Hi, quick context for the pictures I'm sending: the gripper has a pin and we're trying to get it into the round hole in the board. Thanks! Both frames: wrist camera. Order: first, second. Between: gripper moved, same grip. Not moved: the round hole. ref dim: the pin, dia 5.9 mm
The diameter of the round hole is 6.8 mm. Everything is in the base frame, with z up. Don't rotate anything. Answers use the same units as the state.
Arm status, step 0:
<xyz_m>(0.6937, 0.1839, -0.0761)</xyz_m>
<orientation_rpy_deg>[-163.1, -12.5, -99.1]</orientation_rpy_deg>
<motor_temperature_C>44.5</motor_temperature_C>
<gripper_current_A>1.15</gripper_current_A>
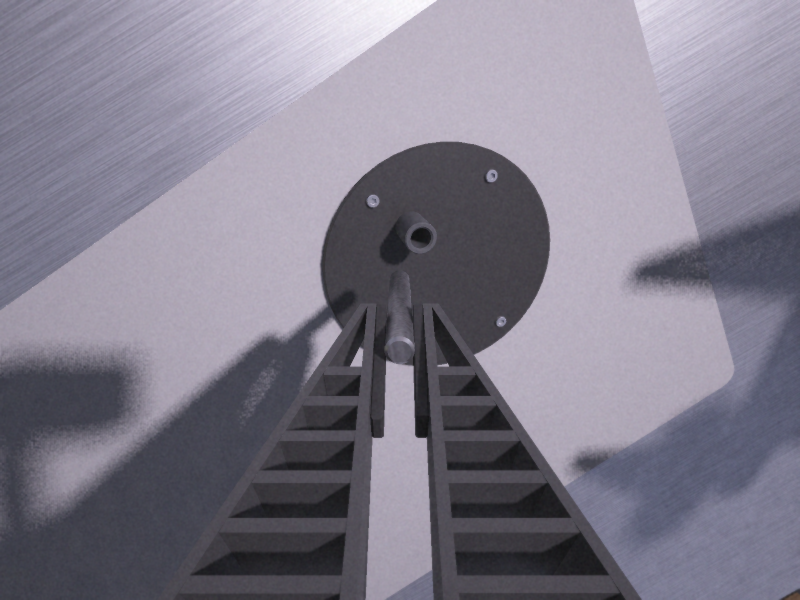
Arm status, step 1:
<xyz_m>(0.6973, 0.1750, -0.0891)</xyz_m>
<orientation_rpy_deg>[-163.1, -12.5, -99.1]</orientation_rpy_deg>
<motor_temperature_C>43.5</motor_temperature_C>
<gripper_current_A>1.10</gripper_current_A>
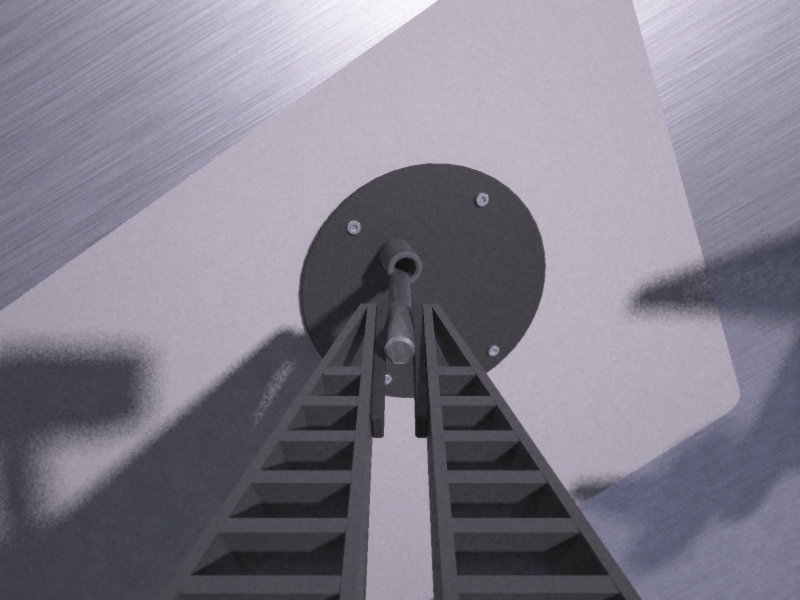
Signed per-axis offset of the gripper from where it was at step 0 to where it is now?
(0.0036, -0.0089, -0.0130)

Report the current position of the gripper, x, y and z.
(0.6973, 0.1750, -0.0891)

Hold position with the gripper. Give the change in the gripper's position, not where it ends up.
(0.0000, 0.0000, 0.0000)
